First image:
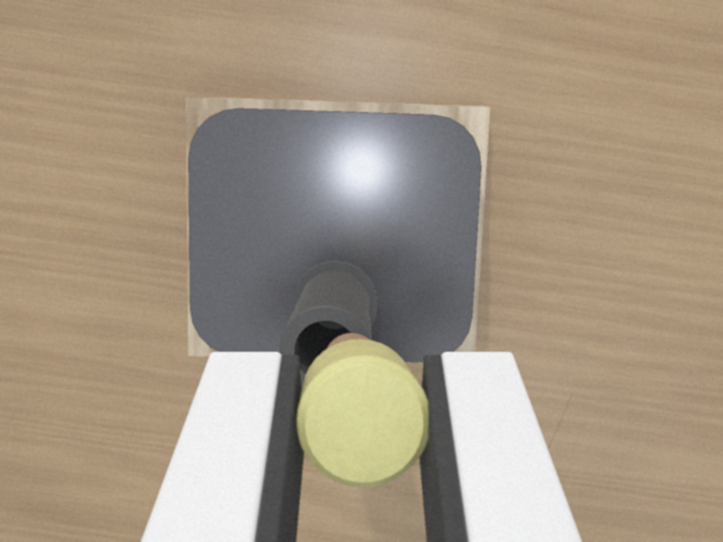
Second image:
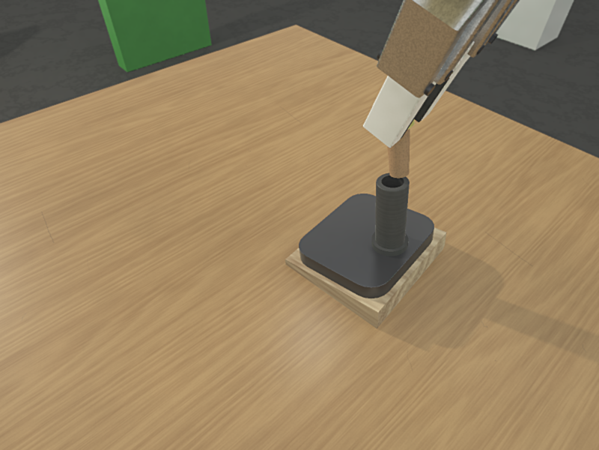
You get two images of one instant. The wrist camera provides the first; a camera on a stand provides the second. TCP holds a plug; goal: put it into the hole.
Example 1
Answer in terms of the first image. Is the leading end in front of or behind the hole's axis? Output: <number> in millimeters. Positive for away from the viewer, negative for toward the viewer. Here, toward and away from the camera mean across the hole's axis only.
0
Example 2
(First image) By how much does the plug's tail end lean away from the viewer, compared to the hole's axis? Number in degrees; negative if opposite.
-7
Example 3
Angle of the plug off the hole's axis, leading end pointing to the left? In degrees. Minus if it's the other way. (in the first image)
2
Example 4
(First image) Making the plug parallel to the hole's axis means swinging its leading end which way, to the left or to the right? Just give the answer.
Right
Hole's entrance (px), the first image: (325, 351)
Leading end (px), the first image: (351, 360)
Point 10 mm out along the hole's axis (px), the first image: (322, 367)
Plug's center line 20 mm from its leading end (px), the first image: (356, 384)
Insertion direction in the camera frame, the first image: [0.00, -0.16, 0.99]
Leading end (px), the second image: (399, 173)
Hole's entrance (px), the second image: (392, 181)
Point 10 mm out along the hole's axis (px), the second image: (393, 165)
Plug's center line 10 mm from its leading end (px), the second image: (398, 156)
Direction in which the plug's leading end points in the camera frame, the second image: [0.16, 0.82, 0.55]
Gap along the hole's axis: 3 mm
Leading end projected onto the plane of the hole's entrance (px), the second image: (399, 177)
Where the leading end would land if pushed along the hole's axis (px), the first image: (351, 356)
